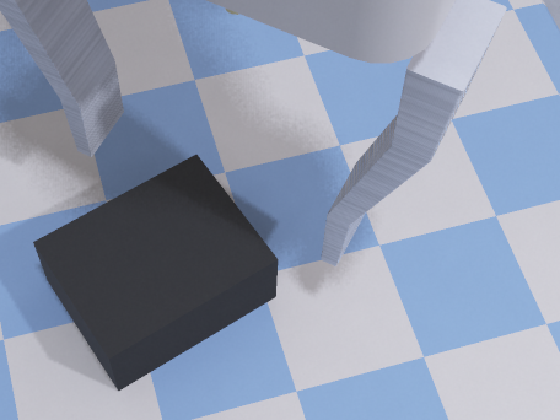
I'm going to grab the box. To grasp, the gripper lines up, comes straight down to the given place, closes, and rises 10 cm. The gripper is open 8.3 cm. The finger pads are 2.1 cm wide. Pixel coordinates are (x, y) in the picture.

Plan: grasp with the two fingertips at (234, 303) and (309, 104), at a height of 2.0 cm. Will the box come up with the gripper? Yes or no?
No
